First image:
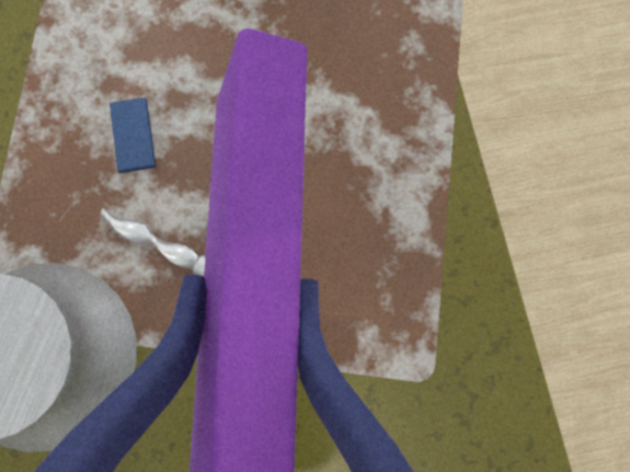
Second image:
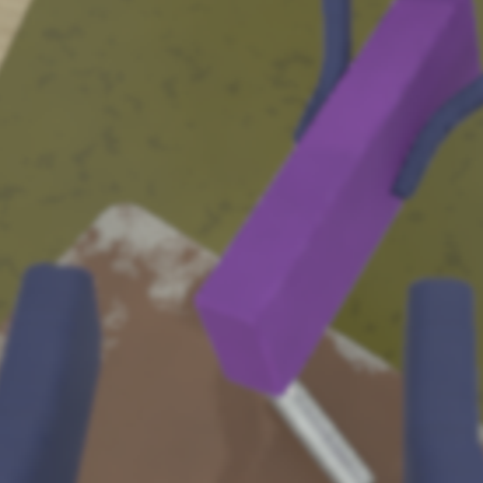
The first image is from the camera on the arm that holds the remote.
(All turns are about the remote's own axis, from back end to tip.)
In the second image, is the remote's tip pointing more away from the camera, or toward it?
Toward
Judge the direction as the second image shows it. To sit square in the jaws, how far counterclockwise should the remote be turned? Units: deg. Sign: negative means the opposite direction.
-18
